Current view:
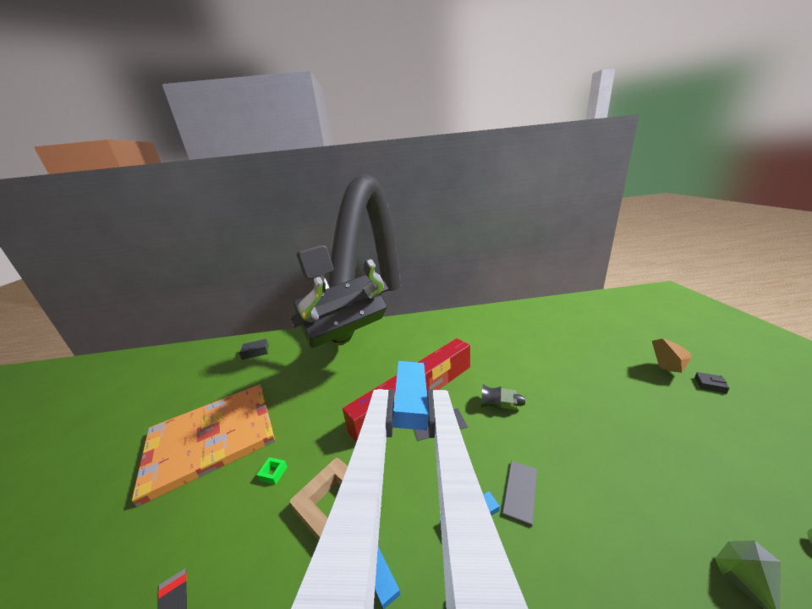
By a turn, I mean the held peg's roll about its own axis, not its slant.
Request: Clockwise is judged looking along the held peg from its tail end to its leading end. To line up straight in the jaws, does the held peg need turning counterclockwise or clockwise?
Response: counterclockwise
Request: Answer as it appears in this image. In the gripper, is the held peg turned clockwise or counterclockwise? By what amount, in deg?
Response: clockwise, 4.7°
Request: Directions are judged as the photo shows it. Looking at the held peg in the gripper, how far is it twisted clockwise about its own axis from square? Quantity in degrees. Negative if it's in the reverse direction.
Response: 4.7
